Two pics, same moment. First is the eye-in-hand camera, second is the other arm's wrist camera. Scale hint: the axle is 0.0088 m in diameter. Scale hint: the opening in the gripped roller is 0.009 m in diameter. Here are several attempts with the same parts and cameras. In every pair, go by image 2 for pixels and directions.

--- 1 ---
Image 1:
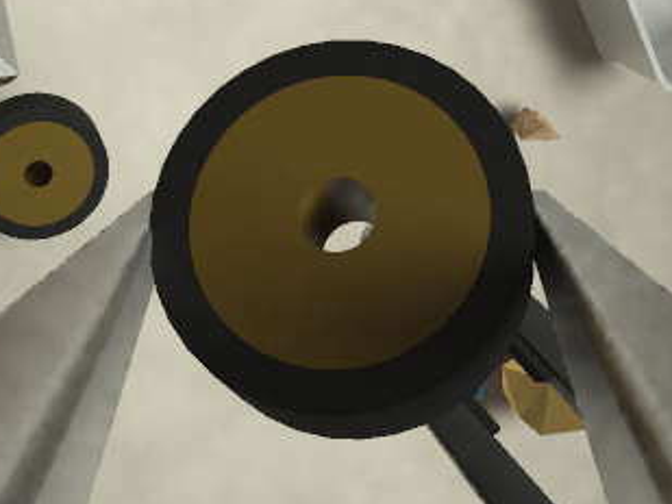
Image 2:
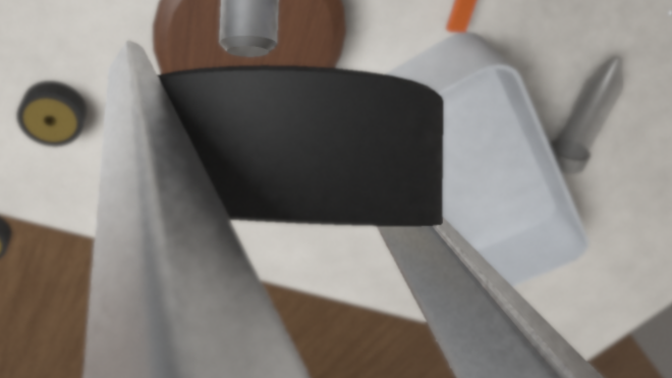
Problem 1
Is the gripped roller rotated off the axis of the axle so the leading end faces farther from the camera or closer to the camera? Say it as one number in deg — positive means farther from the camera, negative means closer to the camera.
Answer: 0
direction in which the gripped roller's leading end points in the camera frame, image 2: [0.04, -1.00, 0.08]

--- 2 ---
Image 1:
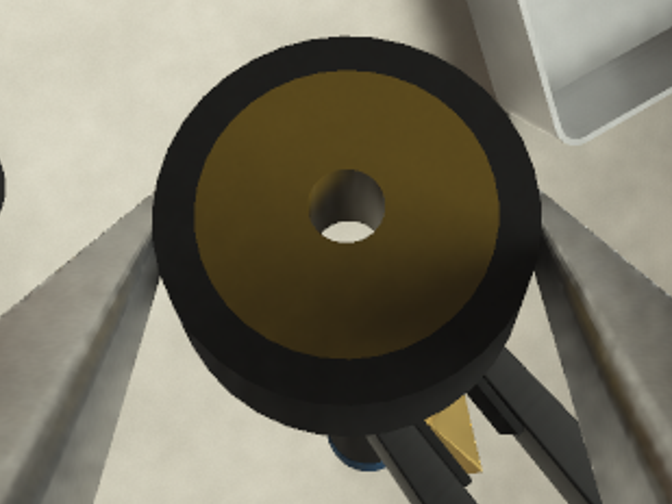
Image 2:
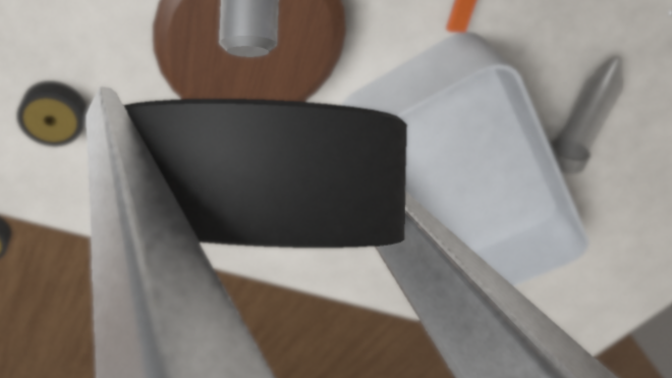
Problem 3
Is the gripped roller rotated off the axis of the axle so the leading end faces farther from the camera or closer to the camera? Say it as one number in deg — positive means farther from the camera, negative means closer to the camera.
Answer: -2
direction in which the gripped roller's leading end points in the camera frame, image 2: [0.04, -1.00, 0.05]

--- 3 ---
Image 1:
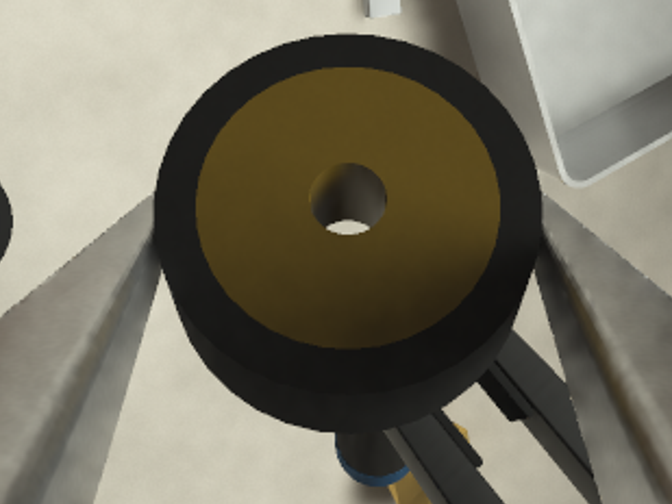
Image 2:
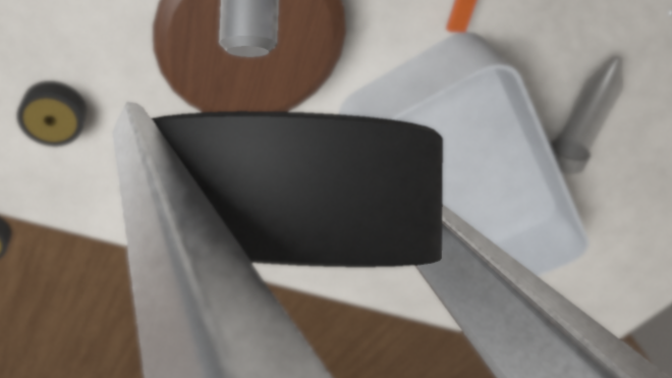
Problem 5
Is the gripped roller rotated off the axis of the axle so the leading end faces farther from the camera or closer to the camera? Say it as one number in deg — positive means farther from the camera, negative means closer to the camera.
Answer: 0
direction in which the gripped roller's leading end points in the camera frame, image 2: [0.04, -1.00, 0.08]

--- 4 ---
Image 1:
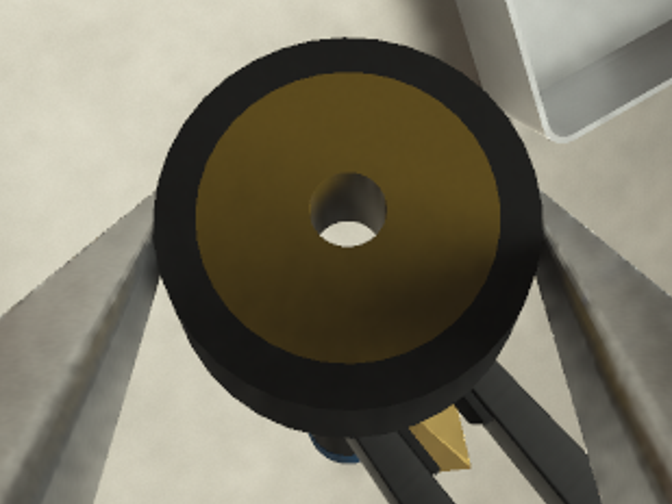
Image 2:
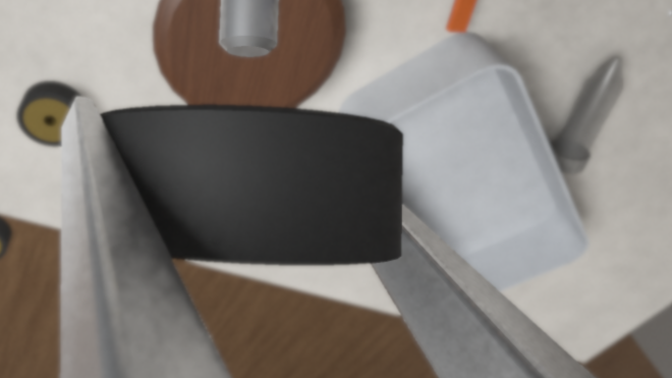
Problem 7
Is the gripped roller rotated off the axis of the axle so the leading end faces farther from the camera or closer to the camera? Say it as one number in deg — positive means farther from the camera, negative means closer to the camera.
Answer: 0
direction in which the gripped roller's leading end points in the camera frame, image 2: [0.04, -1.00, 0.08]
